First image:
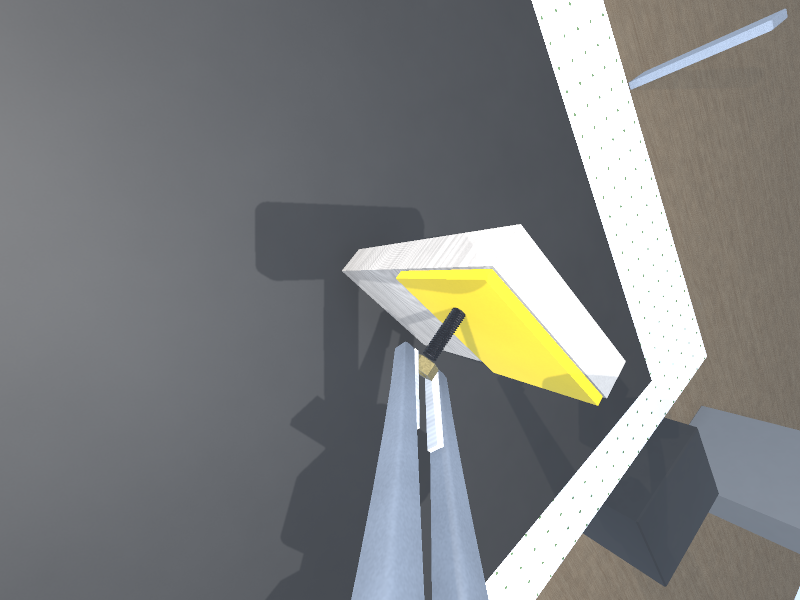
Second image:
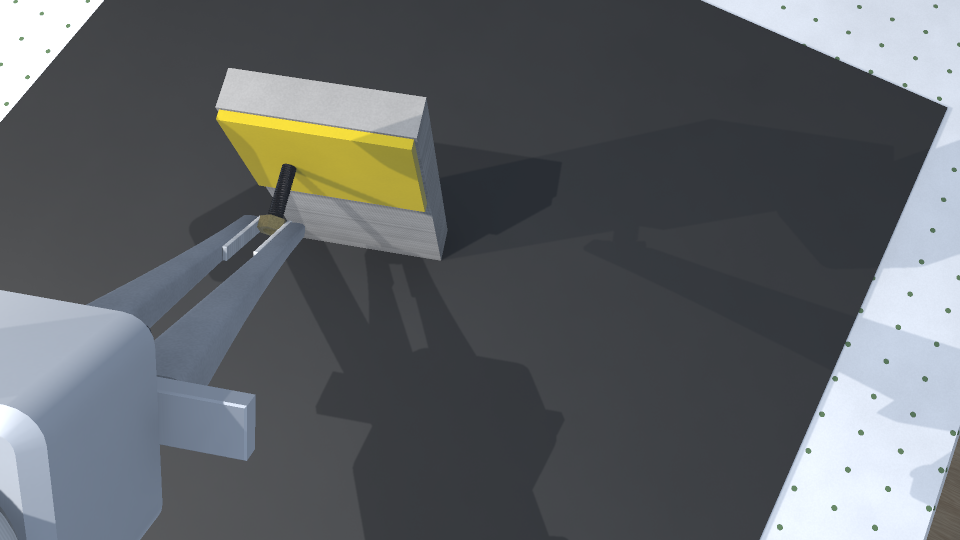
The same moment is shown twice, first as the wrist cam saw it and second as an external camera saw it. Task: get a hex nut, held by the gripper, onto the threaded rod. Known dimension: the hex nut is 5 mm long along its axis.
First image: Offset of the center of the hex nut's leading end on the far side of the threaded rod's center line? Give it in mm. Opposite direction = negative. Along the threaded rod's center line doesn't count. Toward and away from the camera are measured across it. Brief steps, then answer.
The first image: leading end at [426, 360], threaded rod at [429, 356]
The second image: leading end at [274, 219], threaded rod at [275, 215]
Let g be the gap along the axis, d the offset away from the first image's camera, and s the offset to the right in the first image
s ≈ 0.0 mm
In the first image it looks 1.6 mm out along the axis: 0.98 g + 0.19 d = 1.6
In the second image it looks 0.1 mm across the axis (right is positive): 0.81 d + 0.59 s = 0.1
Solving: g = 1.6 mm, d = 0.1 mm
So: 0.1
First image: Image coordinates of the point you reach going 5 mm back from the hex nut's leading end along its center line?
[419, 371]
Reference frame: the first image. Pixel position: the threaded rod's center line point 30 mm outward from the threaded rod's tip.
[381, 427]
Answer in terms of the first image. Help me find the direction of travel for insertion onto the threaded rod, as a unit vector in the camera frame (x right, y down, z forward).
[0.57, -0.78, 0.26]
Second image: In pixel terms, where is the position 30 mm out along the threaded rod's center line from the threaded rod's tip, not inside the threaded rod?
[254, 288]
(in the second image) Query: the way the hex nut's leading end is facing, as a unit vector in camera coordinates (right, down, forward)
[0.18, -0.93, 0.32]
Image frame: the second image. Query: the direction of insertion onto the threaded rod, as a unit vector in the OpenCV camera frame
[0.18, -0.93, 0.32]
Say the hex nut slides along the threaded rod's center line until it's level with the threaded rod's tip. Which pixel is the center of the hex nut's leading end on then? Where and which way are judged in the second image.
[275, 215]
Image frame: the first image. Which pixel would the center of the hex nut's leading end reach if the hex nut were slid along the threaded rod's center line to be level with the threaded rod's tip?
[429, 357]
